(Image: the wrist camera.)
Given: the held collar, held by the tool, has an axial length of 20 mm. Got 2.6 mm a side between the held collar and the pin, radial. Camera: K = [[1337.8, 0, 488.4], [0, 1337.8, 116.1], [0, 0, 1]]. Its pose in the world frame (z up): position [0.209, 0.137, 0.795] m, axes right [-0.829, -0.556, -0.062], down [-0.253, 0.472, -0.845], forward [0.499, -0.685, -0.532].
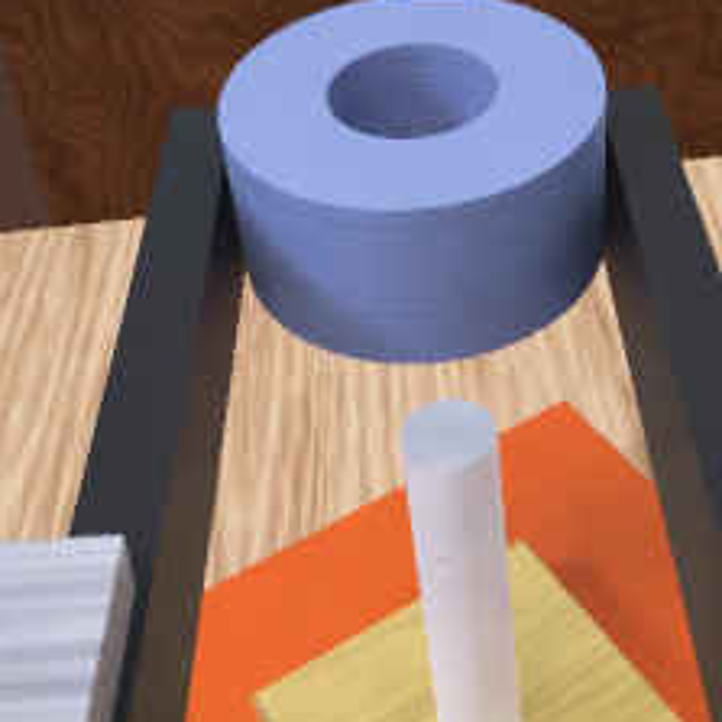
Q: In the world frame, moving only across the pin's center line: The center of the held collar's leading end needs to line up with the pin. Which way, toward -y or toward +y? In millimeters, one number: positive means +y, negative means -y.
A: -3.7
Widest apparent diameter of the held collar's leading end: 359 px
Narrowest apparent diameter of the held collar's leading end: 230 px

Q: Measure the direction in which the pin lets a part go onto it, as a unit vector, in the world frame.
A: [0.00, 0.00, -1.00]
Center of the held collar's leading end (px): (426, 237)
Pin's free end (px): (448, 433)
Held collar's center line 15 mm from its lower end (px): (415, 127)

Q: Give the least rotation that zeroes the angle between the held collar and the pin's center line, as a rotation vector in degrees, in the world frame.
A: [2, 2, 0]
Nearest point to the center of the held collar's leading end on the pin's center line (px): (424, 212)
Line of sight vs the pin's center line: 44.8 degrees
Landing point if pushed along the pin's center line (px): (450, 460)
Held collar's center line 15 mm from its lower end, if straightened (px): (413, 123)

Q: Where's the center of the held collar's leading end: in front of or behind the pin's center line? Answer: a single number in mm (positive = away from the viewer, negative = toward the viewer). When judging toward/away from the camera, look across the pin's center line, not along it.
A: -4.8

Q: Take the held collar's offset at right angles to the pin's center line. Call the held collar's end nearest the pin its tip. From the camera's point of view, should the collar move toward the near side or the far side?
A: Toward the far side.
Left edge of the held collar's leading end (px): (247, 256)

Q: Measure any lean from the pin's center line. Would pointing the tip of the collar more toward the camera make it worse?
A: No
